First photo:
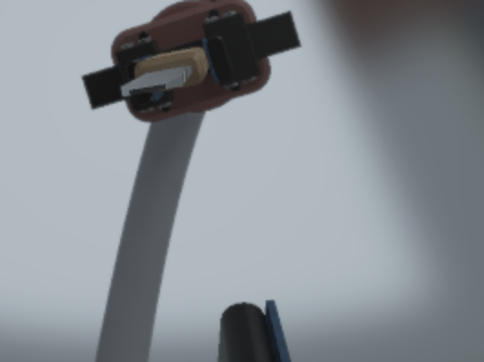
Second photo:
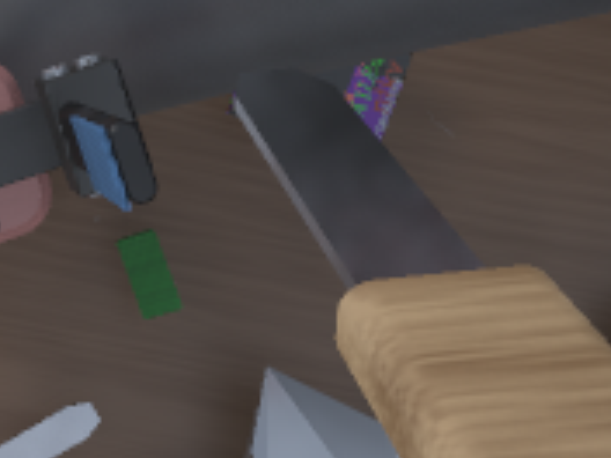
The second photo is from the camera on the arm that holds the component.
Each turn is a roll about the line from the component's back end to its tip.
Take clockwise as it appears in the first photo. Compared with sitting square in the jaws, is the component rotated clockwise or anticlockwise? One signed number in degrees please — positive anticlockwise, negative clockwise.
-7
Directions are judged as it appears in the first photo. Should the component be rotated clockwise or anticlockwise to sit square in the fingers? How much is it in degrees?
anticlockwise, 7°
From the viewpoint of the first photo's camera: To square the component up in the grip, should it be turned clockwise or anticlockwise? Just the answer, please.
anticlockwise
